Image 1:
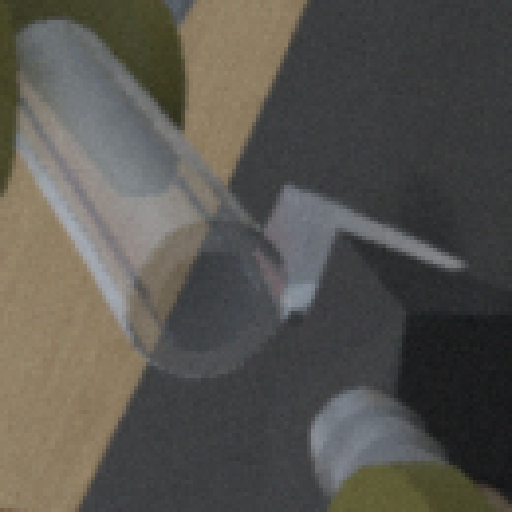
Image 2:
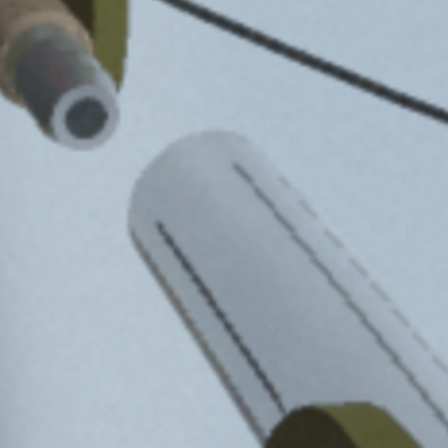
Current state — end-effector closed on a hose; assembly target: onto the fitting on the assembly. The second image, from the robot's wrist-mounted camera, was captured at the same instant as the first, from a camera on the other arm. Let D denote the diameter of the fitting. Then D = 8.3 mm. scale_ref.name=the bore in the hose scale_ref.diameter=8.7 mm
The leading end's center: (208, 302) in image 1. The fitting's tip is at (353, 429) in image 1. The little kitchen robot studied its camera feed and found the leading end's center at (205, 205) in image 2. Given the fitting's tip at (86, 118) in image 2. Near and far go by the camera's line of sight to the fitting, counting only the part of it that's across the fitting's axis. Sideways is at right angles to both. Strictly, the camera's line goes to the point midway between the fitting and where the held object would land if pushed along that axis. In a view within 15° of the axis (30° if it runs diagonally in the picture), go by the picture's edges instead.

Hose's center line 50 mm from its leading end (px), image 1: (61, 94)
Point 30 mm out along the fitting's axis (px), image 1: (223, 250)
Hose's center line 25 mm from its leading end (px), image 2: (317, 355)
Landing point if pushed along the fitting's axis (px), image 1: (294, 430)
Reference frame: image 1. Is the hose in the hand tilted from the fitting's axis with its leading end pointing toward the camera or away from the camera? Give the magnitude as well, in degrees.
Toward, 0.6 degrees
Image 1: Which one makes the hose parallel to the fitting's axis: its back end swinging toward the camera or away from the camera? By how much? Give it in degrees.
Toward, 0.6 degrees
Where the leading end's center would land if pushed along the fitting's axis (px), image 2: (133, 117)
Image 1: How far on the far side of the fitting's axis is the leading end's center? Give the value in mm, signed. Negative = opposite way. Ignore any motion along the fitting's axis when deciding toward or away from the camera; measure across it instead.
-3.0
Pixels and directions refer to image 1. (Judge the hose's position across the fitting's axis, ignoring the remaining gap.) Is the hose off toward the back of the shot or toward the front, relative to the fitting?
Toward the front
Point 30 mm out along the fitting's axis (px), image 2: (191, 260)
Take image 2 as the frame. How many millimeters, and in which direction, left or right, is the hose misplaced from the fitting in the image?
4.6 mm, right
